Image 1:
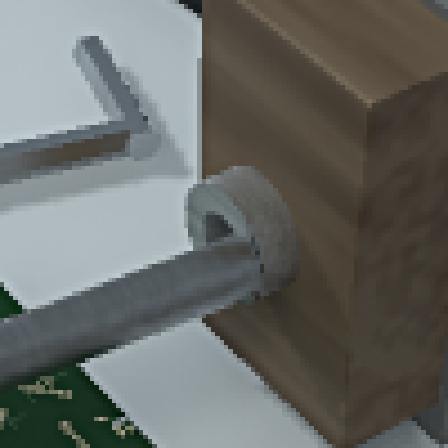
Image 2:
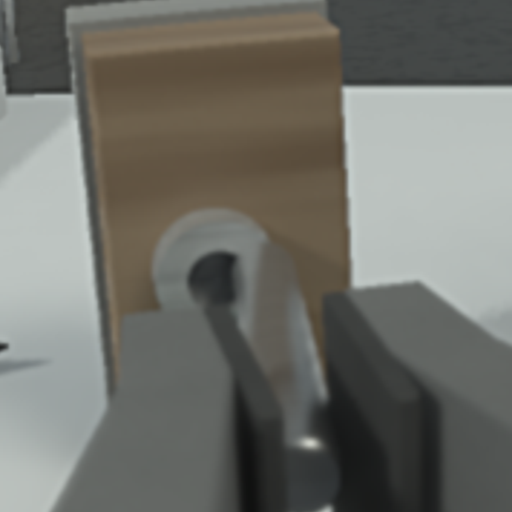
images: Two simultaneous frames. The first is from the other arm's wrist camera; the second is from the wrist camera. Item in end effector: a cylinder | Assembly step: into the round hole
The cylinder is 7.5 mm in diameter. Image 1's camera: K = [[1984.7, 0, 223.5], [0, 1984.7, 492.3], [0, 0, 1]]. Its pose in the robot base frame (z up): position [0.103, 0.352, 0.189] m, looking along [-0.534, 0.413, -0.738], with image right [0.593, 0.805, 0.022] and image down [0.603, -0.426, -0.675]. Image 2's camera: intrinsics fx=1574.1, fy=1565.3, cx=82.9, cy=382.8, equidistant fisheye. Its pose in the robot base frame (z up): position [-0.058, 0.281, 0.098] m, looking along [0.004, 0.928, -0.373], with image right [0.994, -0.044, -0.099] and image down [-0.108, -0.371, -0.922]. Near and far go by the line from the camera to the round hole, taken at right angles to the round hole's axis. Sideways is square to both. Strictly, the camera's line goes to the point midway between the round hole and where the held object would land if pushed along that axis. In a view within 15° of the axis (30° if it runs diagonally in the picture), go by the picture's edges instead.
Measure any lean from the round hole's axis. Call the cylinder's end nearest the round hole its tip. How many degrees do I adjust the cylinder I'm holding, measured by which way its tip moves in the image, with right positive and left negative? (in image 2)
-5.1°

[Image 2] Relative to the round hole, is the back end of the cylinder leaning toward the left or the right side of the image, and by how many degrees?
Toward the left side, 5.1 degrees

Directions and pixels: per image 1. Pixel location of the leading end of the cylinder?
(247, 264)

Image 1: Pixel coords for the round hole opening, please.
(222, 243)

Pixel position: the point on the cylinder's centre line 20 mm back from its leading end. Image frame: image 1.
(94, 321)

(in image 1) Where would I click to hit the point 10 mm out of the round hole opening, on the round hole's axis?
(152, 276)

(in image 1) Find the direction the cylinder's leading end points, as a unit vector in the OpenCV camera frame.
[0.86, -0.36, 0.36]

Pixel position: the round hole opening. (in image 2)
(219, 281)

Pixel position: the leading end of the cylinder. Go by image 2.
(264, 270)

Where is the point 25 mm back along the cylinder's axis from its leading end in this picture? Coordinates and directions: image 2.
(277, 343)

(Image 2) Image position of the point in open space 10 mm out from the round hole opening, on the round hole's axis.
(230, 308)

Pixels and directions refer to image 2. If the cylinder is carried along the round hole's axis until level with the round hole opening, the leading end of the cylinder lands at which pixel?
(263, 269)

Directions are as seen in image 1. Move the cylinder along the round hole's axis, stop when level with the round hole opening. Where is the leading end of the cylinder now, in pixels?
(250, 262)

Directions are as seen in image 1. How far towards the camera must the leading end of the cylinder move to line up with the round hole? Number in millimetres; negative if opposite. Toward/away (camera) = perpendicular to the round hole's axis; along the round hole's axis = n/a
-4.4
